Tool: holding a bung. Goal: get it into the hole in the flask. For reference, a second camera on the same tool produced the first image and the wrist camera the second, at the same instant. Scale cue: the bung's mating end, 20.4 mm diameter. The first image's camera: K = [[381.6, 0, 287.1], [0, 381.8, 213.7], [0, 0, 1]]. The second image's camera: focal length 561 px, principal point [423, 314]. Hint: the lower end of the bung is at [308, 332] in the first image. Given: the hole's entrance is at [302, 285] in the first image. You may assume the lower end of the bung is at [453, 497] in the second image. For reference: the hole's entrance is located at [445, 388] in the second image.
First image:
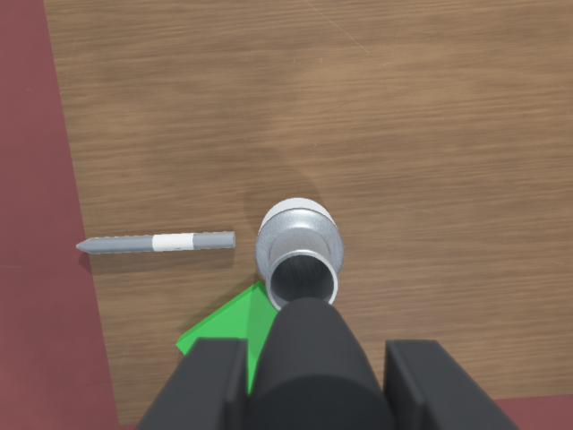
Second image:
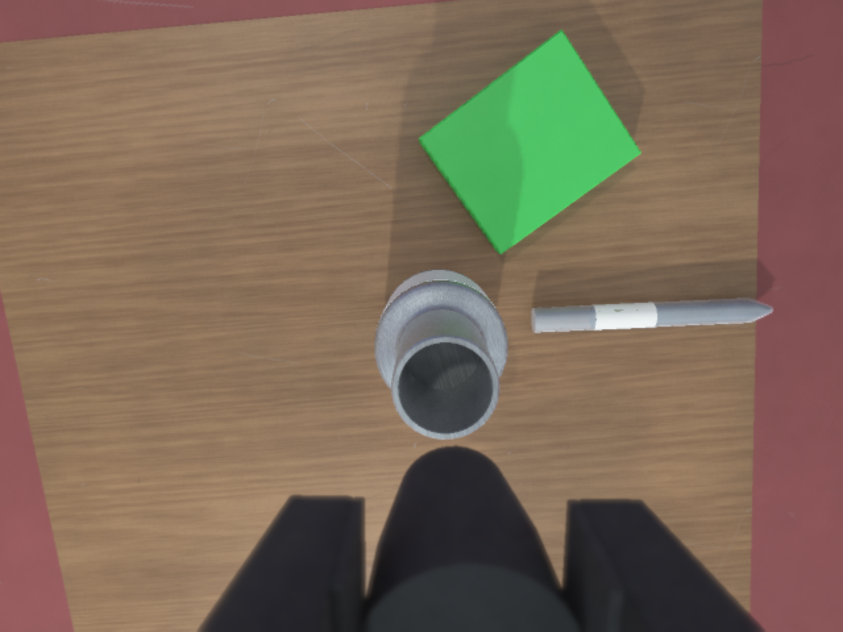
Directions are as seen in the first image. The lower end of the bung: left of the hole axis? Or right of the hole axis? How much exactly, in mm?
right, 0.5 mm

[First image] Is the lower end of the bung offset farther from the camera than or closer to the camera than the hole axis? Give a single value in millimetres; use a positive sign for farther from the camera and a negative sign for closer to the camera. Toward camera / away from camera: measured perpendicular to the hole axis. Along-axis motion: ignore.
-4.2

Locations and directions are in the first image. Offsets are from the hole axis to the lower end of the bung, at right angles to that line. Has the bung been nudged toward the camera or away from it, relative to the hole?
Toward it
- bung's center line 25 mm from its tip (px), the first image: [315, 410]
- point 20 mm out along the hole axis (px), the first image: [304, 312]
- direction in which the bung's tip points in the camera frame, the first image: [0.01, -0.17, 0.98]
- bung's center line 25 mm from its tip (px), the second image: [464, 614]
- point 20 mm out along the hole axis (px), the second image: [449, 422]
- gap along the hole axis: 39.8 mm
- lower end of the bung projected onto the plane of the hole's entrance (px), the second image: [444, 407]
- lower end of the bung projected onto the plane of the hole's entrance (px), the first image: [302, 273]
